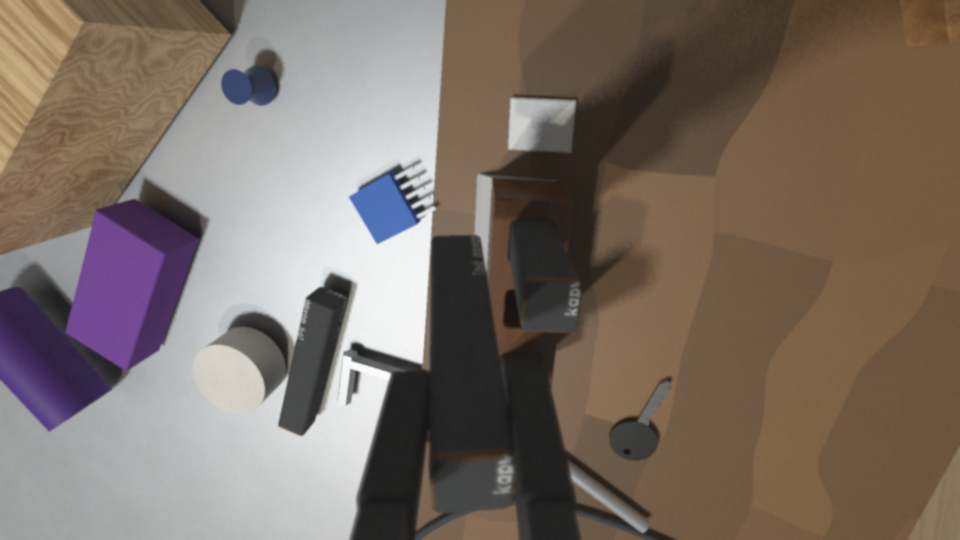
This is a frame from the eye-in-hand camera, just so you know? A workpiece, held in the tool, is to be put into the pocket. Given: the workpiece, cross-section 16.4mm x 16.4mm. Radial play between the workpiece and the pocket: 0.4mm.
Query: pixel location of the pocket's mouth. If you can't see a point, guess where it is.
(525, 309)
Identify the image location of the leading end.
(456, 255)
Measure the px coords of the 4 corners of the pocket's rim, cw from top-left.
(505, 289), (548, 291), (544, 329), (503, 327)
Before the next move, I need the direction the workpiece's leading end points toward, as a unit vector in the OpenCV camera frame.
[-0.07, -0.53, 0.84]
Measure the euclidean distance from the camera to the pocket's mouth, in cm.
21.4 cm
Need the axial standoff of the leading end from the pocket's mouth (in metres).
0.0286
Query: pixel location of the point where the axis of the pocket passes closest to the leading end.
(532, 344)
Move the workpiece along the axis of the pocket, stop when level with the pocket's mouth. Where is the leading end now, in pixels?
(459, 230)
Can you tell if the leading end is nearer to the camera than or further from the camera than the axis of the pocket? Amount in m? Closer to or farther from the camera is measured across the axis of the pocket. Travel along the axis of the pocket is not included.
0.0359 m nearer
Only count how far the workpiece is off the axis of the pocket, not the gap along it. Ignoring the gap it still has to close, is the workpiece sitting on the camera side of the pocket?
Yes
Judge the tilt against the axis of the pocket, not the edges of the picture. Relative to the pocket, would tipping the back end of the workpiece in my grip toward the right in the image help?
No
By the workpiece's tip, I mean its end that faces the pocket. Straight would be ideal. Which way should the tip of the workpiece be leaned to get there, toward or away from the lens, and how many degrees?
Away from the lens, 11°
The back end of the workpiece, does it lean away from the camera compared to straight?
Yes
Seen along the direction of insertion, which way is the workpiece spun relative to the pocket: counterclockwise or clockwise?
It's spun counterclockwise.
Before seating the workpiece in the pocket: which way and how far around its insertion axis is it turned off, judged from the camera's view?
counterclockwise 3°
